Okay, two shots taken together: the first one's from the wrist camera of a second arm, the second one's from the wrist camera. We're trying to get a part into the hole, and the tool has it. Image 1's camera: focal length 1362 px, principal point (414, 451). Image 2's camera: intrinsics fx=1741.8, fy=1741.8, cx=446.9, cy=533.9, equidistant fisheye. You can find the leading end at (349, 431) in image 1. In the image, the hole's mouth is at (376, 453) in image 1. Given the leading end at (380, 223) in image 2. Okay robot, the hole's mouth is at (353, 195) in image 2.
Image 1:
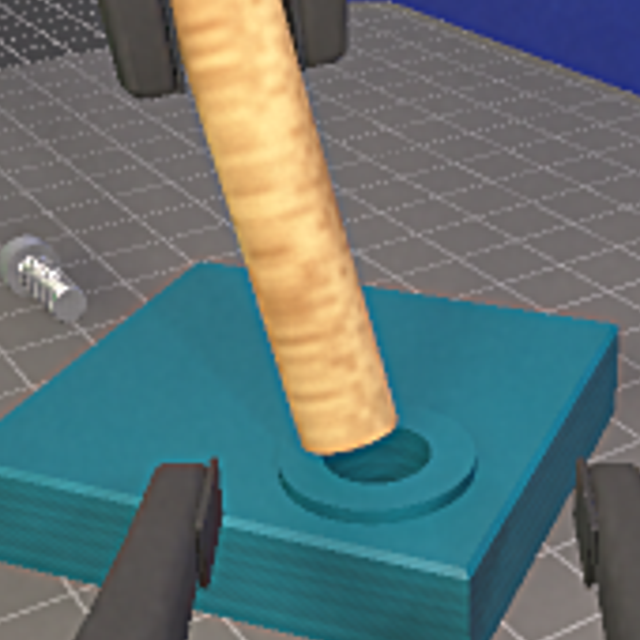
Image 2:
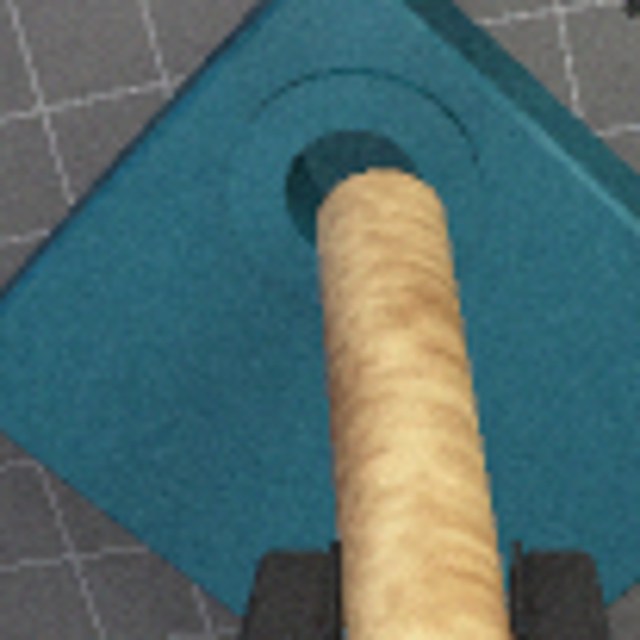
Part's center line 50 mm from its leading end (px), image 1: (250, 95)
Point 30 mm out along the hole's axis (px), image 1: (367, 269)
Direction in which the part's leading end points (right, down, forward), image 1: [0.25, 0.89, 0.37]
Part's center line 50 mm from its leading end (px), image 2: (416, 541)
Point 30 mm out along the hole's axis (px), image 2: (324, 305)
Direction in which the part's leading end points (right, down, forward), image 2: [-0.09, -0.72, 0.69]
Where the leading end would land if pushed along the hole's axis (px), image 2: (383, 211)
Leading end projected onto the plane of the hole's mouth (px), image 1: (350, 451)
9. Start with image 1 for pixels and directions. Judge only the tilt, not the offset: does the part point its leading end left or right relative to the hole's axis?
Right
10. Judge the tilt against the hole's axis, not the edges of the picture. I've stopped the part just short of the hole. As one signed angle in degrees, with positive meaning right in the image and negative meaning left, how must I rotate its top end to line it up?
12°
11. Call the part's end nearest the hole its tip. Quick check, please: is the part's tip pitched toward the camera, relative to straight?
Yes
